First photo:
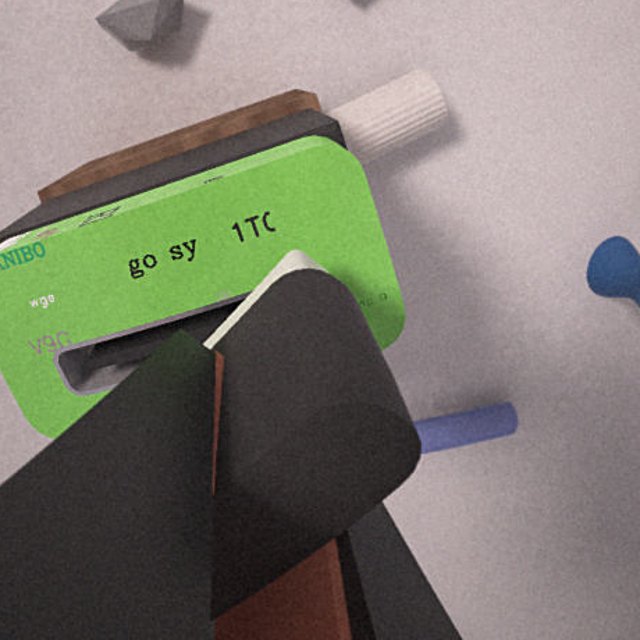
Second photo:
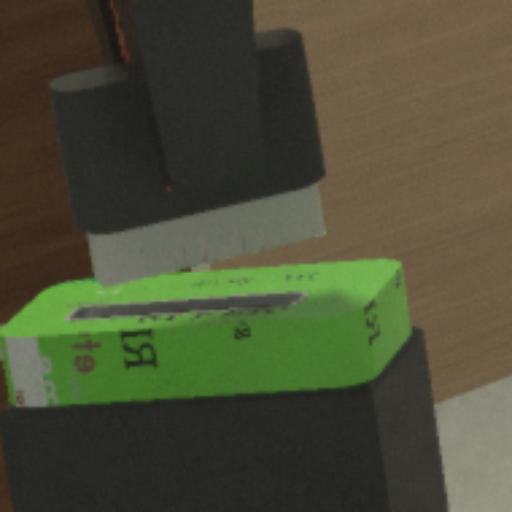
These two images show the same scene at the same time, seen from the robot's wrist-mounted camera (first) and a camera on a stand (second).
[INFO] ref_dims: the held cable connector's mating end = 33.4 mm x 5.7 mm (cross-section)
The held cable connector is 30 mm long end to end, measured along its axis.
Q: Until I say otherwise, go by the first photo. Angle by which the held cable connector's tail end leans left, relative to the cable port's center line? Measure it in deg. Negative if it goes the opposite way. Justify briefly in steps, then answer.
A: Leading end at [217, 362]
20 mm back along its center line: [215, 479]
If it were straight, that would be at [209, 468]
The difference has a component of 7.6 px right
At about 11.72 px/mm, that's 7.6 / 11.72 = 0.6 mm
Its tail end leans asin(0.6 / 20) = 2° that way, so its leading end points left
Answer: -2
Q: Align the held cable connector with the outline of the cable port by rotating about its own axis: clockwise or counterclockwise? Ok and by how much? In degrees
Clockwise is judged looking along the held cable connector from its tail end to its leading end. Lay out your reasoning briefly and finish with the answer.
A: Across its leading end, its midline runs from [197, 349] to [236, 375]
Matched to the cable port, that would run from [208, 342] to [225, 381]
So it's rolled about 31° counterclockwise
Answer: Clockwise, 31°
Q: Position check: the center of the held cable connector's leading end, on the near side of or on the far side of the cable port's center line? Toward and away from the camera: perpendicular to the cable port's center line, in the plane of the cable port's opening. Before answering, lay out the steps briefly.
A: The first photo: leading end at [217, 362], cable port at [180, 342]
The second photo: leading end at [211, 256], cable port at [185, 306]
Let g be the gap along the axis, d the offset away from the first photo's camera, and s the offset to the right in the first photo
s ≈ 4.8 mm
In the first photo it looks 1.3 mm out along the axis: 0.45 g + 0.89 d - 0.06 s = 1.3
In the second photo it looks 6.5 mm out along the axis: 0.97 g - 0.17 d - 0.19 s = 6.5
Solving: g = 7.3 mm, d = -1.9 mm
Answer: Near side
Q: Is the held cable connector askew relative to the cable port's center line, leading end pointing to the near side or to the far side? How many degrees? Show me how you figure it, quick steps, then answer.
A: If it were straight, the held cable connector would be seen about 28° from end-on
It's seen about 32° from end-on
Its tail end leans 32 - 28 = 4° to the far side, so its leading end points to the near side
Answer: Near side, 4°
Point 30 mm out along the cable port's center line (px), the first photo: [147, 496]
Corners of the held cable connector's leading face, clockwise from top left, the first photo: [294, 244], [333, 274], [153, 454], [116, 432]
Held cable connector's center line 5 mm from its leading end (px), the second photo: [205, 224]
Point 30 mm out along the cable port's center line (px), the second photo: [154, 106]
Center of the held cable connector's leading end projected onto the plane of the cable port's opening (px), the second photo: [218, 305]
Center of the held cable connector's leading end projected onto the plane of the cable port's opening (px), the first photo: [219, 335]
